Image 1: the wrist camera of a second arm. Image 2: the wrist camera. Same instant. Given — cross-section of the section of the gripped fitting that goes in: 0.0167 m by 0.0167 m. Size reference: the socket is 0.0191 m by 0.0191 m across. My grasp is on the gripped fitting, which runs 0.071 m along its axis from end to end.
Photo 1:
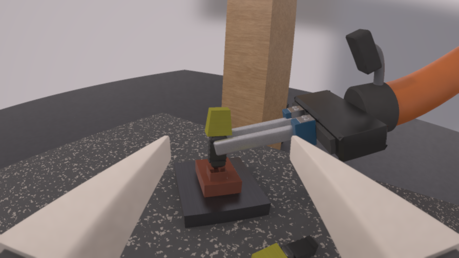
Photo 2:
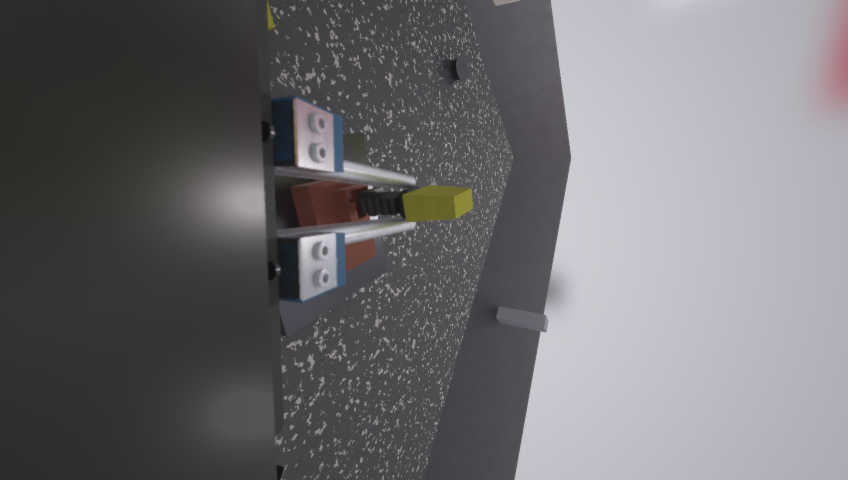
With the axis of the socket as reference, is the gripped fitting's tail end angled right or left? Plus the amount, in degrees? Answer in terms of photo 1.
1° right

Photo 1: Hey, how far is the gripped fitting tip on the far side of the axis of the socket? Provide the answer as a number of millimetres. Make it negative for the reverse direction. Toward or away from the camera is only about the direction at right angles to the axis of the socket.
-1
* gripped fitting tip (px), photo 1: [216, 165]
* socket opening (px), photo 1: [217, 168]
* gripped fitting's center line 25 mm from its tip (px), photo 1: [217, 146]
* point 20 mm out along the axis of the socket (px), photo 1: [217, 153]
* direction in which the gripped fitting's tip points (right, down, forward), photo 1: [-0.07, 0.93, 0.37]
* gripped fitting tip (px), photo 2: [365, 202]
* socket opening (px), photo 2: [359, 203]
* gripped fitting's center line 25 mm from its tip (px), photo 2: [395, 202]
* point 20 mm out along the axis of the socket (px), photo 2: [383, 203]
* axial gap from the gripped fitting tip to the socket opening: 4 mm
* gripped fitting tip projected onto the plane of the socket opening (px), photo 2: [360, 202]
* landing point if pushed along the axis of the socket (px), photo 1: [216, 168]
